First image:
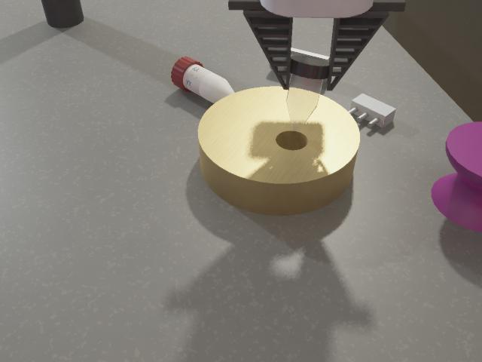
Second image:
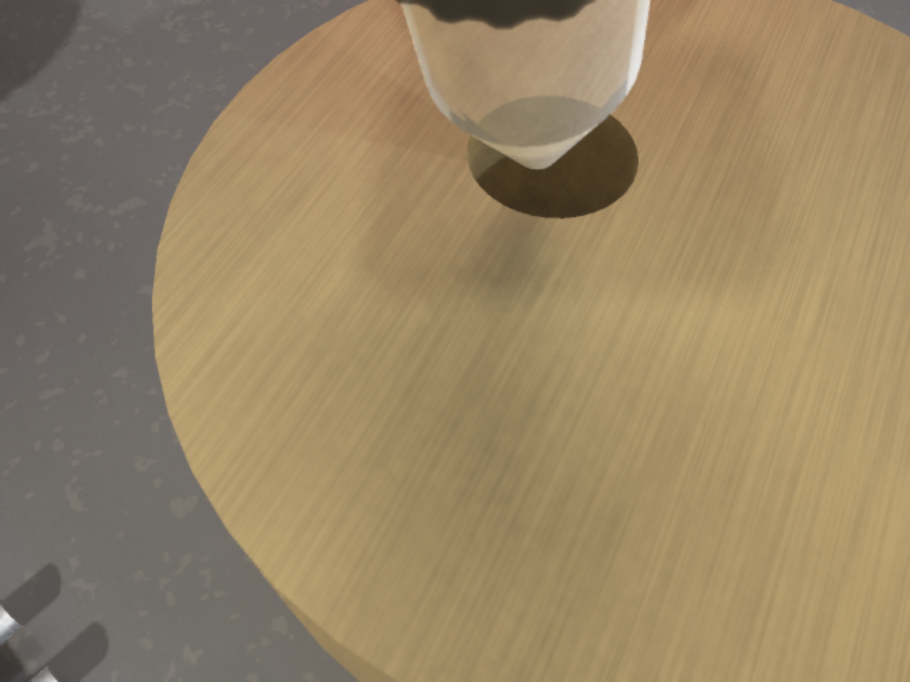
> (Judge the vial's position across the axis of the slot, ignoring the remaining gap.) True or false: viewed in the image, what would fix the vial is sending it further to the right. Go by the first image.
False
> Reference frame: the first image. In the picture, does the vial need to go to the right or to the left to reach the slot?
It needs to go to the left.
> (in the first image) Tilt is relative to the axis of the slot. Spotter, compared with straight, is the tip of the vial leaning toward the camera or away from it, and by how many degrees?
Toward the camera, 17°
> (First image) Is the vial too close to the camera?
No.
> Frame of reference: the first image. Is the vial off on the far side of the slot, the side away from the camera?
Yes
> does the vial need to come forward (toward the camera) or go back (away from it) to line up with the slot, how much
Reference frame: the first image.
forward, 5.9 mm
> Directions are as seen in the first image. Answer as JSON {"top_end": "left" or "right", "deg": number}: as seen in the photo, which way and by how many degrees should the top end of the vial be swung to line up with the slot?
{"top_end": "left", "deg": 6}
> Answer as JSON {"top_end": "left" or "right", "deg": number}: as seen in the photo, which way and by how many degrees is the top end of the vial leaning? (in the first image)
{"top_end": "right", "deg": 6}
